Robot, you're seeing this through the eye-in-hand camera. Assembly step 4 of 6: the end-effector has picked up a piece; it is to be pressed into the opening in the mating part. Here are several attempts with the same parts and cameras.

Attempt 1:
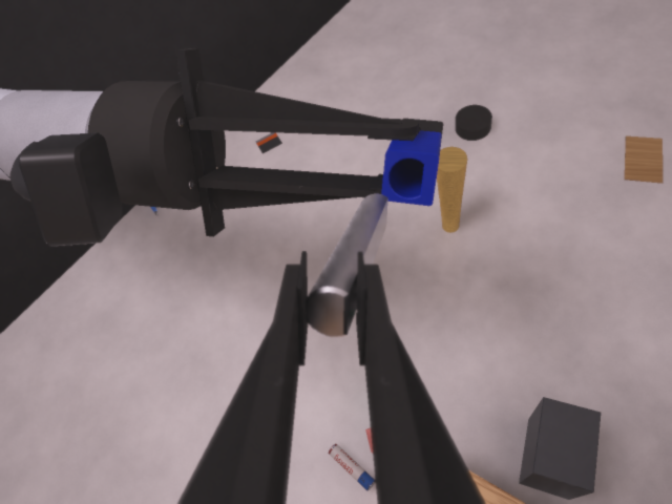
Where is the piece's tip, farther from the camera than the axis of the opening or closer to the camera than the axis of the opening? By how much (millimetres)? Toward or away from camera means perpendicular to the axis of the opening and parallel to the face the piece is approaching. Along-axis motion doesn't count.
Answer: 14.4 mm farther

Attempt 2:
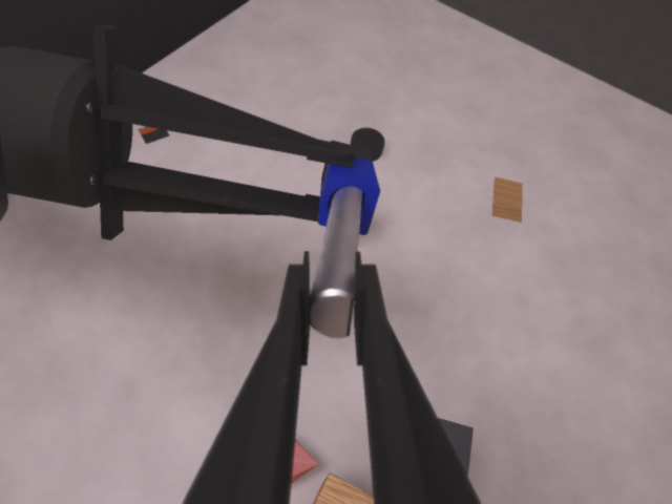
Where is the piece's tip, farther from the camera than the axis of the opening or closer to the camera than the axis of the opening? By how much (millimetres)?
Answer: 1.9 mm closer

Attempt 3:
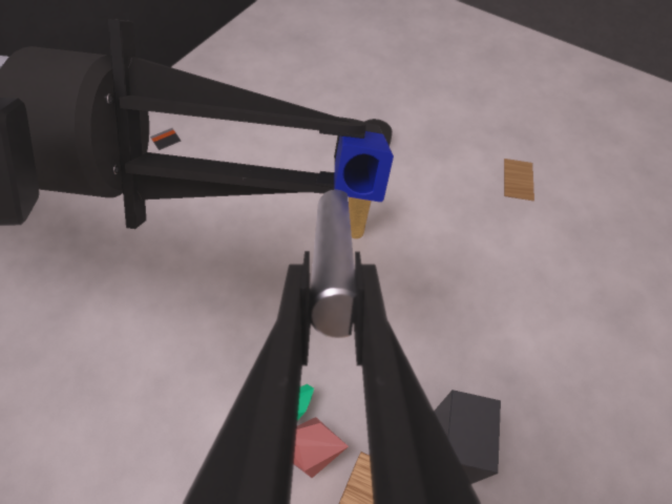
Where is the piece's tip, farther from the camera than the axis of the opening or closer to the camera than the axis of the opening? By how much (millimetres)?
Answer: 9.5 mm farther

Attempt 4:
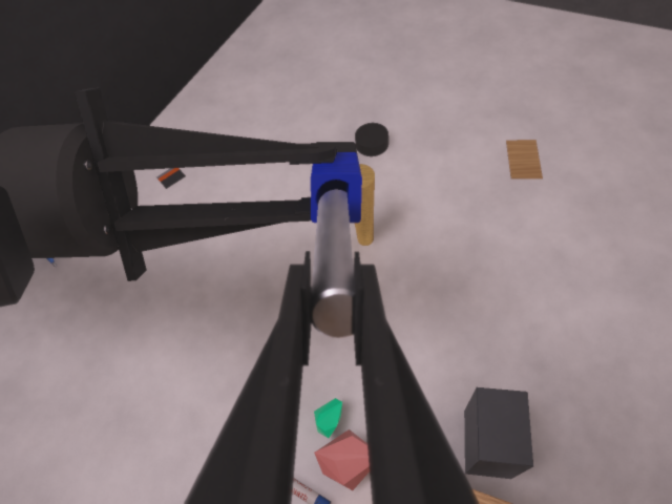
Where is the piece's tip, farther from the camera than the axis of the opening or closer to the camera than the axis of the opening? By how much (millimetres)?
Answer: 0.0 mm
